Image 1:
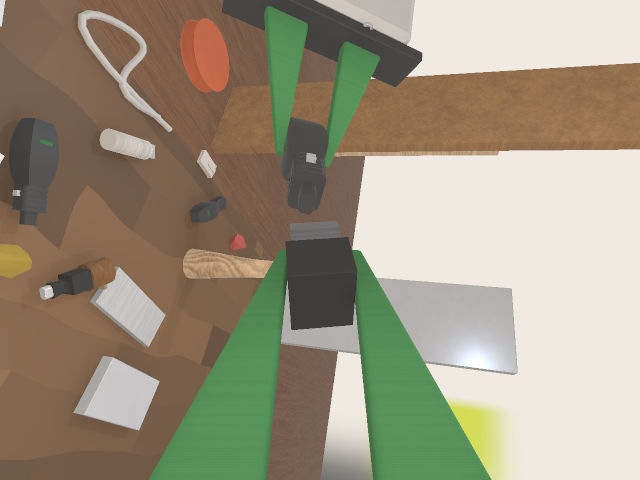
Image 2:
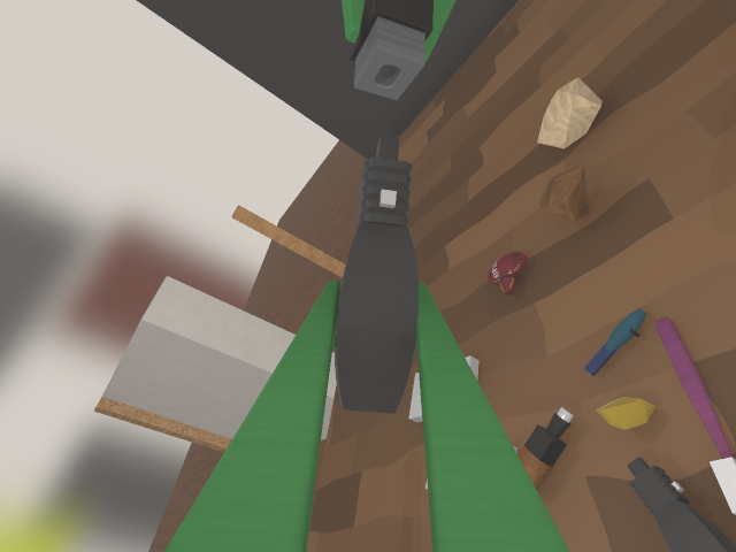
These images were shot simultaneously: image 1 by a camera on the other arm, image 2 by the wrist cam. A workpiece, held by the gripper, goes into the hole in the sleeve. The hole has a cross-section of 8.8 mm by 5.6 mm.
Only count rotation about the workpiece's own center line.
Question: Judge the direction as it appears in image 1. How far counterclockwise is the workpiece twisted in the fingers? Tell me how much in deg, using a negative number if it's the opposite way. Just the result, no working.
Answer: +8
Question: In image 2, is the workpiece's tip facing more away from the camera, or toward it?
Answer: Away
